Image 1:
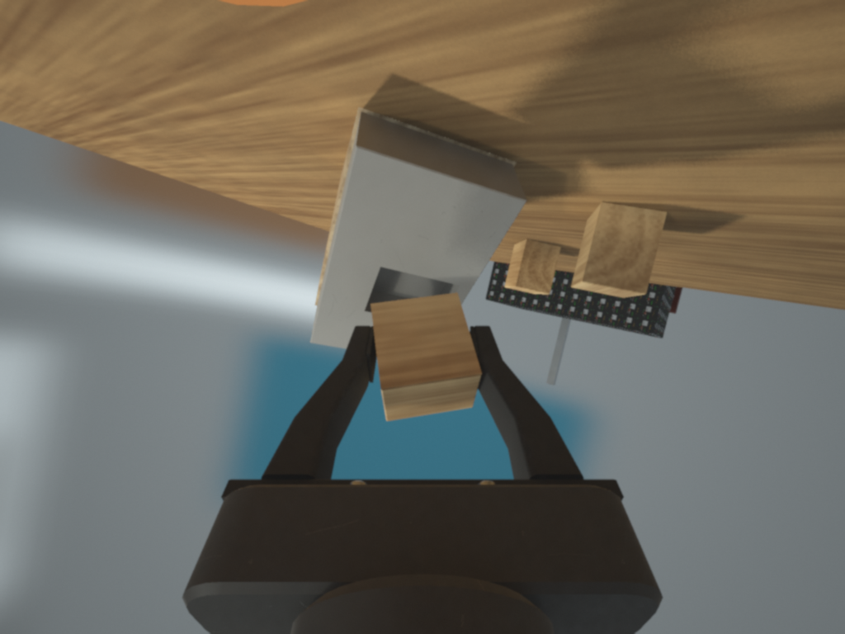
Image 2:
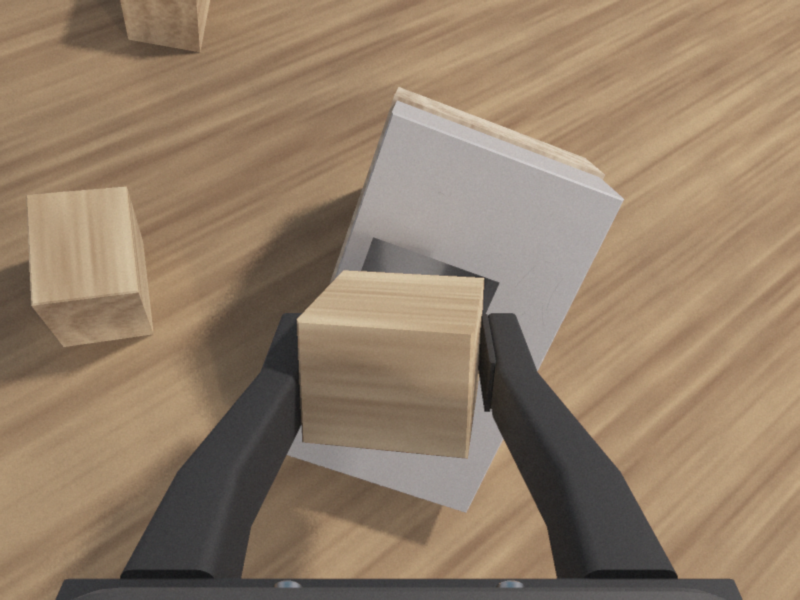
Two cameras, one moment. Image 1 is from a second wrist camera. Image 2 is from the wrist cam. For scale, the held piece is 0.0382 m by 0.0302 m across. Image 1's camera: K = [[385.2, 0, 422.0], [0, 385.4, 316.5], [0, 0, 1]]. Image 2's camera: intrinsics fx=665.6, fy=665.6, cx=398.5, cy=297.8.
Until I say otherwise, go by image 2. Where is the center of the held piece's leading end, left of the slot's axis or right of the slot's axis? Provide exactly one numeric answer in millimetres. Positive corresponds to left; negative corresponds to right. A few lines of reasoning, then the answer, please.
Leading end at (412, 326), slot at (418, 306)
Gap along the axis ≈ 13.1 mm
Pushed straight in, it lands at (413, 307)
Its miss has a component of 5.1 px left
Scale that way ≈ 3.39 px/mm
Offset = 5.1 / 3.39 = 1.5 mm
=> +1.5
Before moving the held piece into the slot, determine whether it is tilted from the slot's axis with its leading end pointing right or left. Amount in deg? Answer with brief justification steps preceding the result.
Leading end at (412, 326)
30 mm back along its center line: (392, 369)
If it were straight, that would be at (408, 379)
The difference has a component of 16.7 px left
At about 4.25 px/mm, that's 16.7 / 4.25 = 3.9 mm
Its tail end leans asin(3.9 / 30) = 7° that way, so its leading end points right
=> Right, 7 degrees
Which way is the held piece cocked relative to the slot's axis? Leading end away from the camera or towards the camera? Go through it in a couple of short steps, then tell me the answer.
If it were straight, the held piece would be seen about 25° from end-on
It's seen about 22° from end-on
Its tail end leans 25 - 22 = 3° towards the camera, so its leading end points away from the camera
=> Away
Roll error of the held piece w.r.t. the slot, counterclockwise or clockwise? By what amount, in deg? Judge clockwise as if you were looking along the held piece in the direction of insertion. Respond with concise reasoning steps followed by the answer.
Across its leading end, its midline runs from (346, 321) to (479, 330)
Matched to the slot, that would run from (350, 300) to (474, 351)
So it's rolled about 20° counterclockwise
=> Counterclockwise, 20 degrees
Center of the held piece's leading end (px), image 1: (414, 318)
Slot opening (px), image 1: (410, 298)
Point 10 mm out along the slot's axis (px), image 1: (411, 313)
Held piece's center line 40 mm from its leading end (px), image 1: (430, 396)
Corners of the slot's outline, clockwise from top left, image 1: (380, 266), (460, 285), (436, 325), (364, 311)
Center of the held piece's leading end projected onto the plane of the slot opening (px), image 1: (413, 297)
